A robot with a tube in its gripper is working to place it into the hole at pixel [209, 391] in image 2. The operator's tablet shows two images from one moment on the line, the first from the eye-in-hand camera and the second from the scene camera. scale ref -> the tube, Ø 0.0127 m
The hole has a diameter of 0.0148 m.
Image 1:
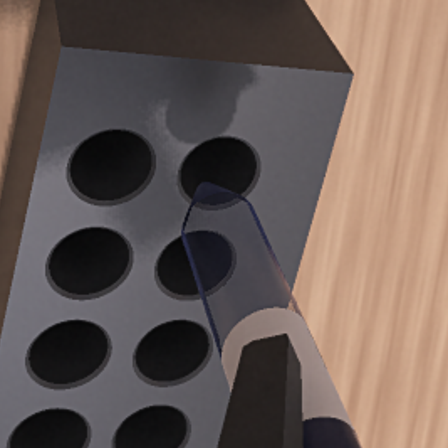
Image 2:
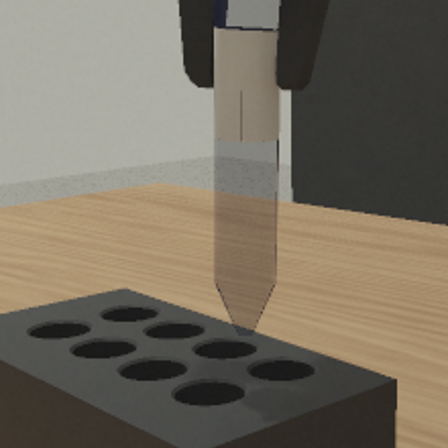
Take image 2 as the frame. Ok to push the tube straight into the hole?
Not yet. Swing the tube's back end 2 degrees to the far side, pivoting on its leading end. Move the tube 8 mm left. Then slide it straight in.
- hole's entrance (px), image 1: (219, 173)
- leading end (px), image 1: (205, 189)
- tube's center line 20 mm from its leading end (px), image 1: (231, 257)
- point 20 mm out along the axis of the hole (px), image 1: (243, 239)
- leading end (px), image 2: (245, 333)
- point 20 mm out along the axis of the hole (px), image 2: (206, 300)
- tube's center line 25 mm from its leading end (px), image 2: (246, 217)
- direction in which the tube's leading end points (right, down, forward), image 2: [-0.05, 0.95, 0.30]
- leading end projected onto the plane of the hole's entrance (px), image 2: (246, 389)
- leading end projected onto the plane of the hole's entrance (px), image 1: (192, 151)
